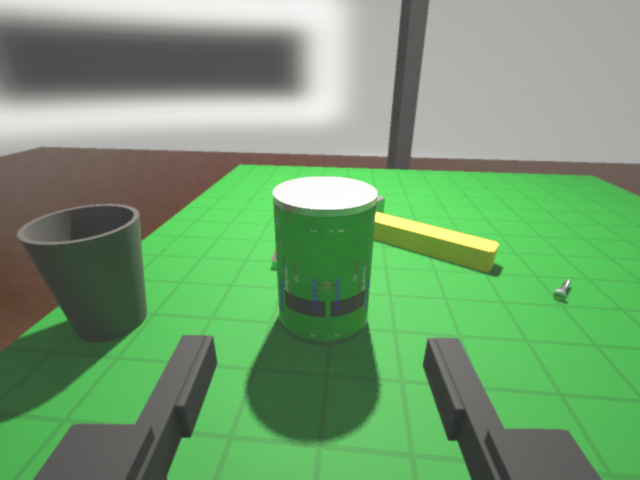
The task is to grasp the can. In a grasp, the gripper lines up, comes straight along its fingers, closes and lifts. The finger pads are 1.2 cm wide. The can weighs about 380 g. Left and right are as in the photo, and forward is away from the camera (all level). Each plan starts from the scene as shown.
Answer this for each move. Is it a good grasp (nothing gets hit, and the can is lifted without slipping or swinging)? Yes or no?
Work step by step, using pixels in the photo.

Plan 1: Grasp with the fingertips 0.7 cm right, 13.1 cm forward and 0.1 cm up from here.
Open fingertips: (280, 204) and (380, 204)
Their height above the table: 10.9 cm
Way in: clear.
The fingers overlap it by 1.1 cm from their tips.
They meet a corner or a slope.
That's too steep for friction to hold.
Answer: No

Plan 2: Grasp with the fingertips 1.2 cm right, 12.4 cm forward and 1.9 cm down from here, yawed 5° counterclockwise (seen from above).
Open fingertips: (288, 237) and (387, 235)
Their height above the table: 8.9 cm
Way in: clear.
The fingers overlap it by 0.4 cm from their tips.
They meet a corner or a slope.
That's too steep for friction to hold.
Answer: No
